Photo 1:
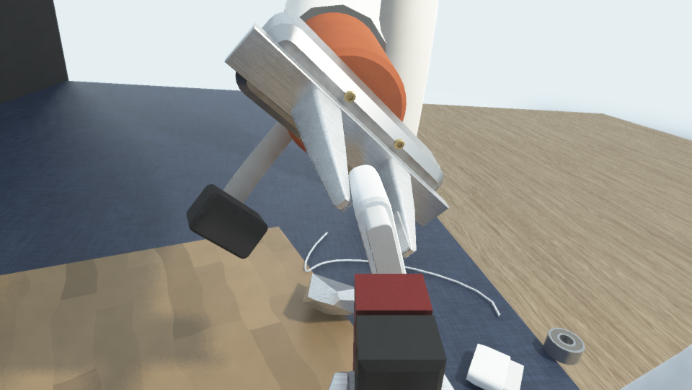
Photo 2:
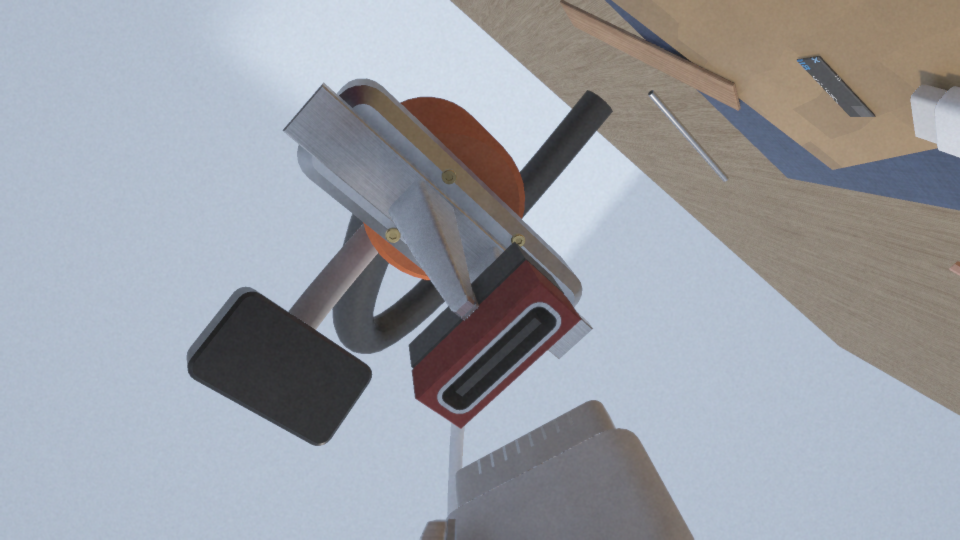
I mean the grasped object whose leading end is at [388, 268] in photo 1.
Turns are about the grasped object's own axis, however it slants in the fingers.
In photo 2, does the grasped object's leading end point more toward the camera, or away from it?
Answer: Away
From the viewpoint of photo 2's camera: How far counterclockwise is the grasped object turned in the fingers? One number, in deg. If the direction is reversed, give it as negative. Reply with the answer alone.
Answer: 30
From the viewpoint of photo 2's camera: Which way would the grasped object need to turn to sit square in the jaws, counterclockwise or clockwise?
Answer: Clockwise
